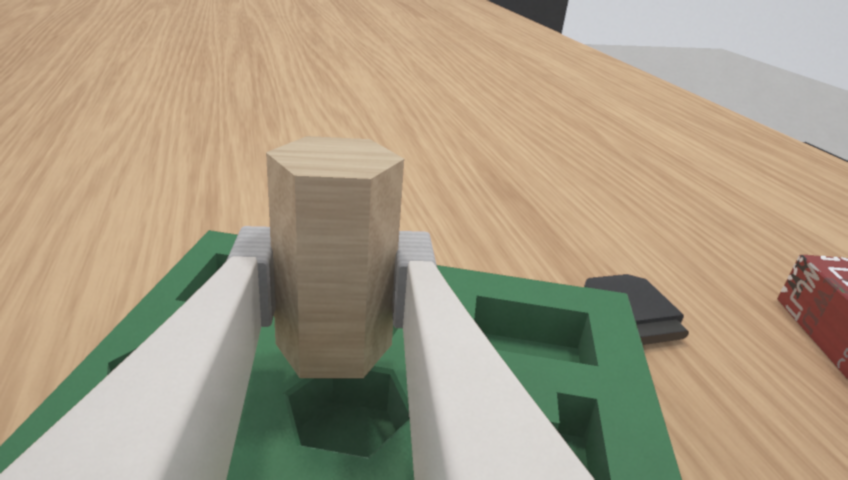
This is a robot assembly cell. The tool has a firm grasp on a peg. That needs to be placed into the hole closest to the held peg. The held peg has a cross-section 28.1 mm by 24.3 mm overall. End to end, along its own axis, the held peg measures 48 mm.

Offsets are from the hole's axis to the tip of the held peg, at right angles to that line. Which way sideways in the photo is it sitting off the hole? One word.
left
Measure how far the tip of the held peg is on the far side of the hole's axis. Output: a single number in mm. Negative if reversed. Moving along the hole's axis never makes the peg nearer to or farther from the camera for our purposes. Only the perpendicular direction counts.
8.3
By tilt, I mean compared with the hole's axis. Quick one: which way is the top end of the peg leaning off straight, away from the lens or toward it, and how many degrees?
Away from the lens, 3°
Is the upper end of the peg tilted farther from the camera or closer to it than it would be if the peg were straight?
farther
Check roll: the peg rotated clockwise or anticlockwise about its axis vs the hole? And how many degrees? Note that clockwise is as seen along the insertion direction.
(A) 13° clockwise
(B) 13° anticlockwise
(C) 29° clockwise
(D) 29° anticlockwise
B
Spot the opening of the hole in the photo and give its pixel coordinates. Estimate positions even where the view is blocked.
(349, 404)
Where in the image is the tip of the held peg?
(334, 344)
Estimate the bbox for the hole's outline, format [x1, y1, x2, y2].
[289, 363, 408, 453]
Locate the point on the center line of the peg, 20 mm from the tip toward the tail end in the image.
(335, 274)
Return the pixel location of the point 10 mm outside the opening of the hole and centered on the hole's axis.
(350, 373)
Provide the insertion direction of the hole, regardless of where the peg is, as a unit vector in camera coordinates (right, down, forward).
[-0.09, 0.86, 0.51]
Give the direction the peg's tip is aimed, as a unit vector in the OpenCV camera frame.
[-0.08, 0.89, 0.46]
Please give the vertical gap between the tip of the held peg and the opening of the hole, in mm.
11.8
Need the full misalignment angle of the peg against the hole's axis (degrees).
3
